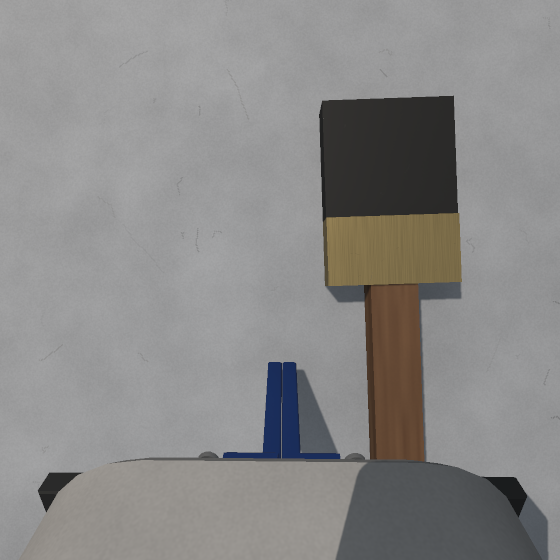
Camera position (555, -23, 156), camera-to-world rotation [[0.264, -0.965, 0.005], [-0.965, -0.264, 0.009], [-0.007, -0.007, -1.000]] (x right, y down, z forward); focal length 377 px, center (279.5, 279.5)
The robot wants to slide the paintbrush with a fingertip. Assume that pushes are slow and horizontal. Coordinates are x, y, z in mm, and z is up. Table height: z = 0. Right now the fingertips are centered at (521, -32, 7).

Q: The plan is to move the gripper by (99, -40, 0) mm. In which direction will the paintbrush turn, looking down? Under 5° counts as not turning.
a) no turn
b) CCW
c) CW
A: c
